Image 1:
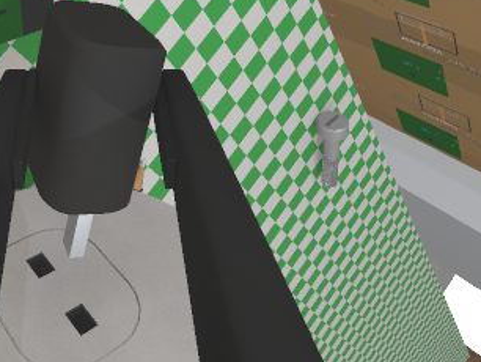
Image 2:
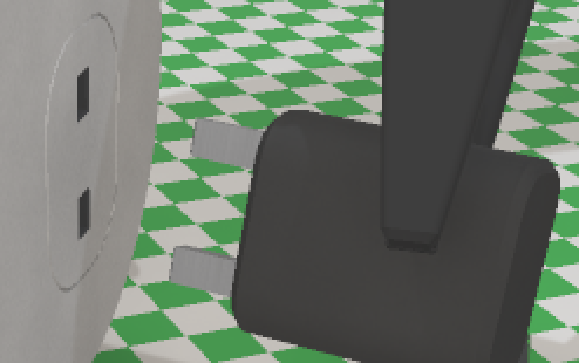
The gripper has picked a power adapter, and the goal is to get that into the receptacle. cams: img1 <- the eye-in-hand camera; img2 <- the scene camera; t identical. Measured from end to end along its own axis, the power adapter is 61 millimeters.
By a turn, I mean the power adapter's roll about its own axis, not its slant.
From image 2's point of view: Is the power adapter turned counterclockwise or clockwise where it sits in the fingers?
counterclockwise
